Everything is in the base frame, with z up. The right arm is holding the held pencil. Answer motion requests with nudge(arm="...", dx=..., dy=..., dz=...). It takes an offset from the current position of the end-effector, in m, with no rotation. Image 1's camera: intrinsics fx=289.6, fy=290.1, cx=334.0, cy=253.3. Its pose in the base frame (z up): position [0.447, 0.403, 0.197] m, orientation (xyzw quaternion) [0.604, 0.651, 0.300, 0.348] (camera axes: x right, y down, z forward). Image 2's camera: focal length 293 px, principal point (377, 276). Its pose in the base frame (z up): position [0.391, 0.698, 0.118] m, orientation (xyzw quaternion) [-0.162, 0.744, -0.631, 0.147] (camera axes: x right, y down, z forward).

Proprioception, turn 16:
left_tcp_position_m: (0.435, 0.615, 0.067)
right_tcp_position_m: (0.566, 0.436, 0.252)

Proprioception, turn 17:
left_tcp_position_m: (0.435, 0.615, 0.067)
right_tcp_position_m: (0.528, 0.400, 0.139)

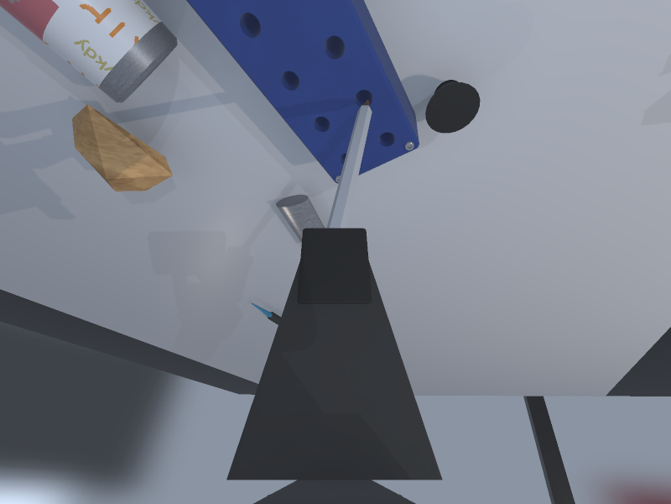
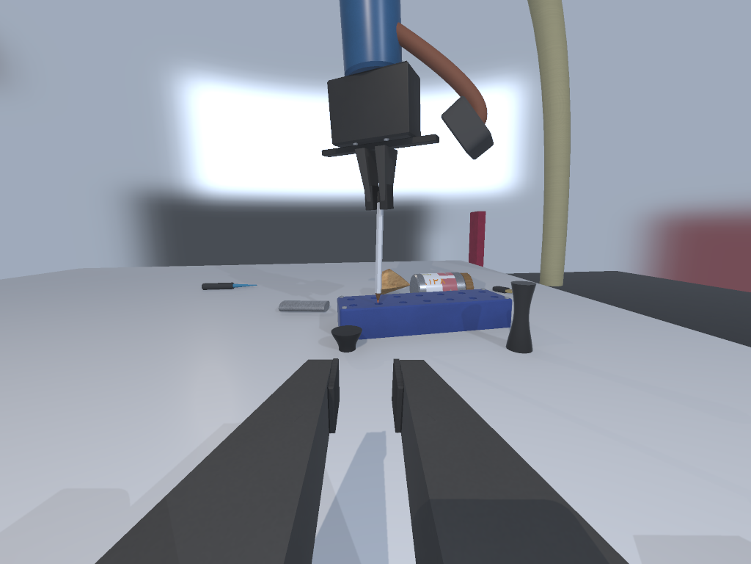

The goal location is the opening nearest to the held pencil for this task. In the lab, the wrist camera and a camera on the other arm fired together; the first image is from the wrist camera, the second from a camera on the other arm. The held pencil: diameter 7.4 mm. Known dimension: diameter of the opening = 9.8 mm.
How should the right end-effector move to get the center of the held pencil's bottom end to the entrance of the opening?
nudge(arm="right", dx=0.000, dy=-0.002, dz=-0.002)
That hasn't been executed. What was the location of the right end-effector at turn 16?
(0.566, 0.436, 0.252)
